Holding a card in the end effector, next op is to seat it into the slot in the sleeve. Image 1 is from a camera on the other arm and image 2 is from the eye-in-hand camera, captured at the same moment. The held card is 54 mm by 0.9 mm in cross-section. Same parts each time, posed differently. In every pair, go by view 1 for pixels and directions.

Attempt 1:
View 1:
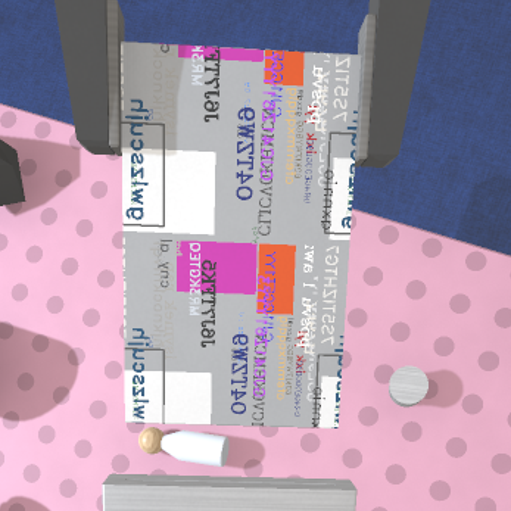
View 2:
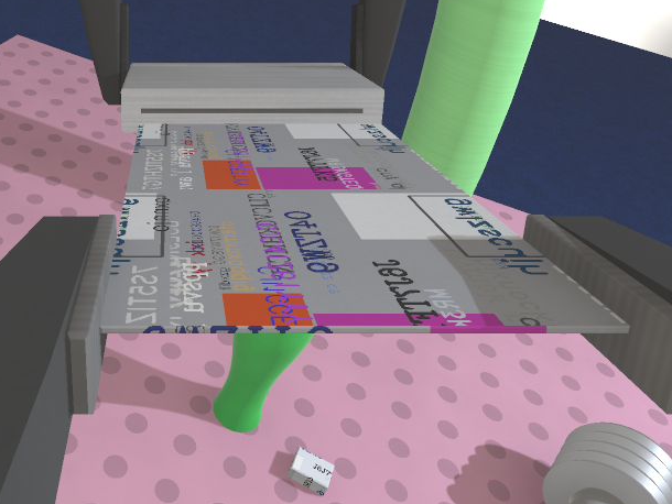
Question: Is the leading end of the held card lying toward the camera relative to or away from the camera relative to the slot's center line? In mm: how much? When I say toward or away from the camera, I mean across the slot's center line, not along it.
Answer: 0.0 mm

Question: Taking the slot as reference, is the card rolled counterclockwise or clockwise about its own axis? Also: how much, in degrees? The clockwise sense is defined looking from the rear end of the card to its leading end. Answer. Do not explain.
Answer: 0.0°

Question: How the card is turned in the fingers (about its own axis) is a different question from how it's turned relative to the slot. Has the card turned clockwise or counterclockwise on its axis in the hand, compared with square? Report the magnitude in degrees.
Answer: 0.0°

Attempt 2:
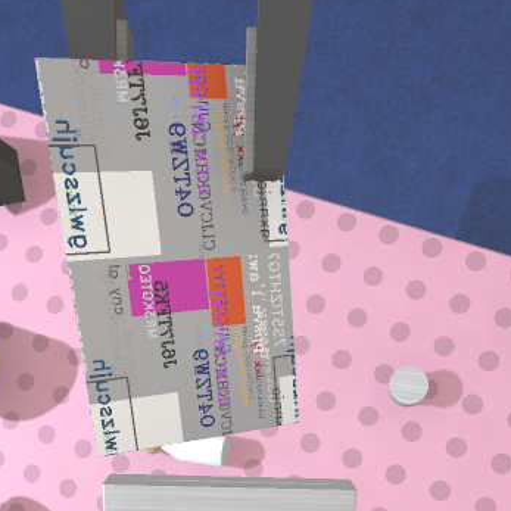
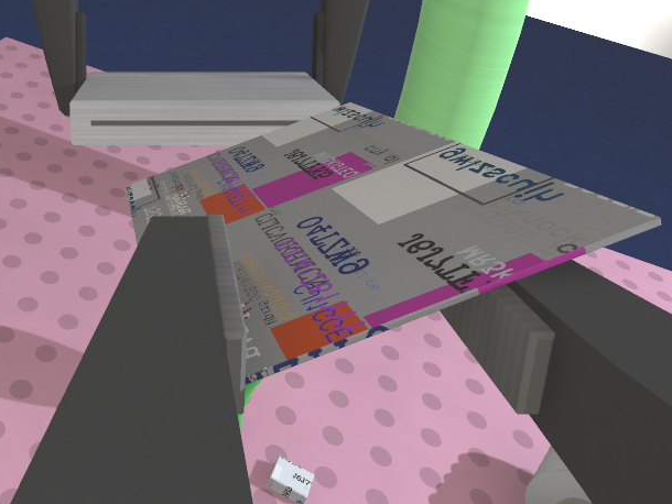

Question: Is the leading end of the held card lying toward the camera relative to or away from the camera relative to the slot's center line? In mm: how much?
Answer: away, 2.7 mm

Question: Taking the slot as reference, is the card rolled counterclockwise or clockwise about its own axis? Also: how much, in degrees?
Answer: counterclockwise, 19.3°

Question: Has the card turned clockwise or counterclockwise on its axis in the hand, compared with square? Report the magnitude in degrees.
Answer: counterclockwise, 19.5°

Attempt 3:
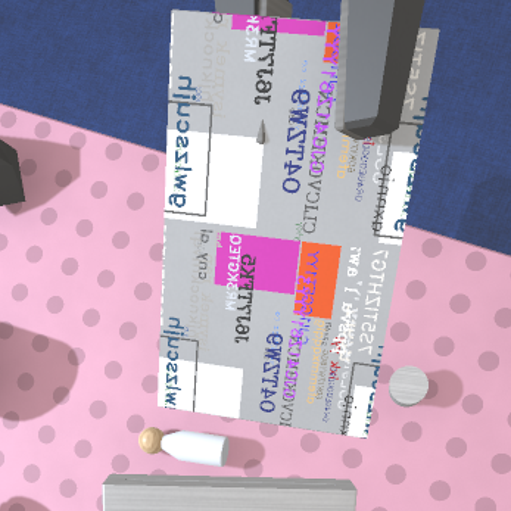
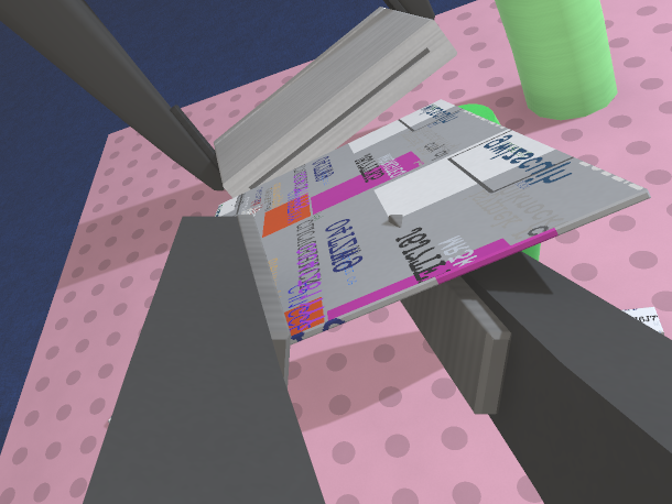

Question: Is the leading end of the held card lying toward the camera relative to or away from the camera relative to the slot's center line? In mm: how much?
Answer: toward, 0.5 mm

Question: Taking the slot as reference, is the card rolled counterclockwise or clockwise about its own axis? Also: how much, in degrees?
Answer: clockwise, 11.7°

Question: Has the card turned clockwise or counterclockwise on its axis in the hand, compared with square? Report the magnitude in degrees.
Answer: counterclockwise, 28.3°

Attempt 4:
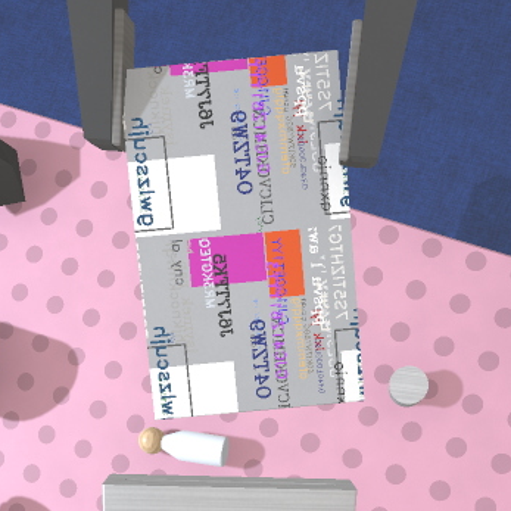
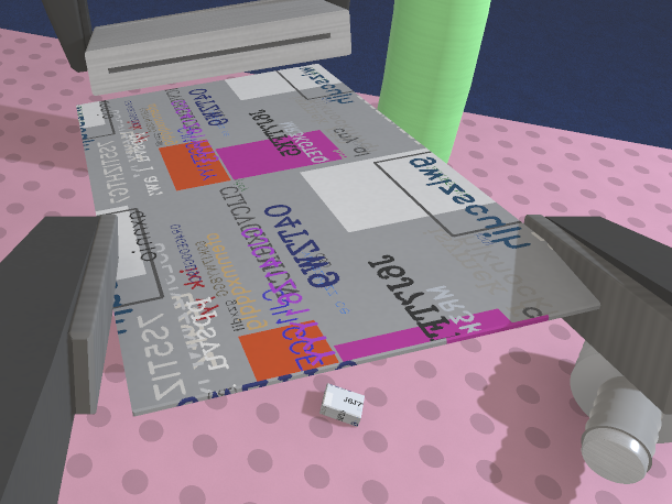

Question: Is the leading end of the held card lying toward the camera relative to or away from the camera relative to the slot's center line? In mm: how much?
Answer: away, 2.8 mm

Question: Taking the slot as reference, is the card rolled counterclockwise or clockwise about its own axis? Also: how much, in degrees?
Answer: clockwise, 1.6°

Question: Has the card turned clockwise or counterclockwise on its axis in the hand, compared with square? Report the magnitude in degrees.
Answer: counterclockwise, 6.3°
